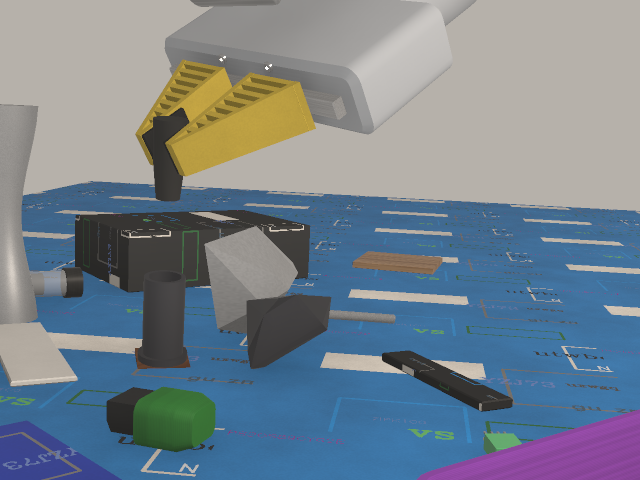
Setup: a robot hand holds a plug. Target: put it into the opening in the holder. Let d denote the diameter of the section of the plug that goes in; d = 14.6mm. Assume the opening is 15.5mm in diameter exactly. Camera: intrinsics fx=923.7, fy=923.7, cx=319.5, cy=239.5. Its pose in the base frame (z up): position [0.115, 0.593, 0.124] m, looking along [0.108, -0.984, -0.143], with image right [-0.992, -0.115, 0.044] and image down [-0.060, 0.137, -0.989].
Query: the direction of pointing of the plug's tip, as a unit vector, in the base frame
[0.05, -0.13, -0.99]

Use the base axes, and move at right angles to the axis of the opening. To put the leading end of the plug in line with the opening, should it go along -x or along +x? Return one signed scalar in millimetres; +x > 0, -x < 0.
0.2

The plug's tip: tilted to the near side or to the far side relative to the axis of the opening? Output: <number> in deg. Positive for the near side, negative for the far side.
-0.2

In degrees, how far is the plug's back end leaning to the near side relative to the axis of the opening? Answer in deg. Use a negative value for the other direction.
0.2

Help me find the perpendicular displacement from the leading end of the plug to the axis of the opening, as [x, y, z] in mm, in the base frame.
[0.2, 0.0, 0.0]

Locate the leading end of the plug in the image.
x=167, y=198

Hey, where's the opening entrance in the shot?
x=165, y=276

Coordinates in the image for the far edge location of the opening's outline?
x=165, y=271

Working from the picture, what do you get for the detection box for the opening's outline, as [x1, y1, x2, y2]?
[148, 271, 181, 281]

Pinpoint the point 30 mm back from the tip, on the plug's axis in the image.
x=170, y=133

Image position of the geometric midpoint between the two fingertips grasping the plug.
x=160, y=155

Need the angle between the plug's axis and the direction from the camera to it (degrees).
76.1°

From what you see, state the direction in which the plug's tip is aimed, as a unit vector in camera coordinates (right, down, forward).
[-0.08, 0.96, 0.27]

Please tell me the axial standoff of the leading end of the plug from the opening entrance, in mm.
37.4 mm

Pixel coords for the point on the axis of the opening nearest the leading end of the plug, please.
x=167, y=198
